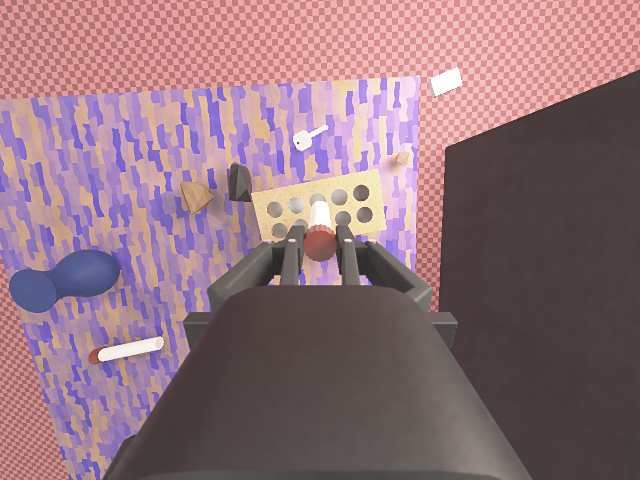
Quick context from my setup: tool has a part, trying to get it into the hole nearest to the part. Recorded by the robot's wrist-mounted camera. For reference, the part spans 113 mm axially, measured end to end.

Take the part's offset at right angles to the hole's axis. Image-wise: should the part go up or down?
Up

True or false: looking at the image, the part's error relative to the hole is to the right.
True

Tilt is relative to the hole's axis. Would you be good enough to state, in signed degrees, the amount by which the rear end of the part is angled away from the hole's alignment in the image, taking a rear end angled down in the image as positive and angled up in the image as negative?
+11.0°

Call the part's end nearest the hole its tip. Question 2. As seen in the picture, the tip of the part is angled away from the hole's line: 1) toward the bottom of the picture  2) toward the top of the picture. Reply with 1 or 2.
2
